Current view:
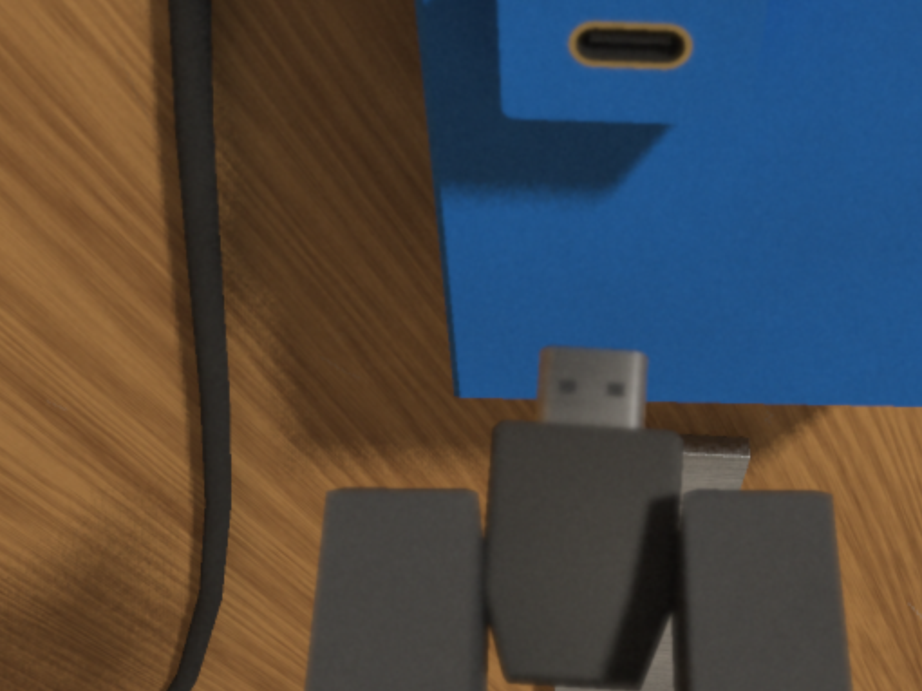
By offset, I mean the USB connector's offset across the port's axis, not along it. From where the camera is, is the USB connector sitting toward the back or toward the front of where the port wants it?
back
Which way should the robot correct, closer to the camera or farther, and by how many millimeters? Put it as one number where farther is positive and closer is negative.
-6 mm
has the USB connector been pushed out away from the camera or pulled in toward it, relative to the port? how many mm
pushed out away from the camera, 6 mm
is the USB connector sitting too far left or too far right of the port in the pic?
too far left
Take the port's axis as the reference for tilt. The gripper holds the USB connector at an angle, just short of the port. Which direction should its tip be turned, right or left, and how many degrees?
Left, 4 degrees
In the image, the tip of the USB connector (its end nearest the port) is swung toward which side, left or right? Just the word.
right
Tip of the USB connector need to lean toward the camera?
No
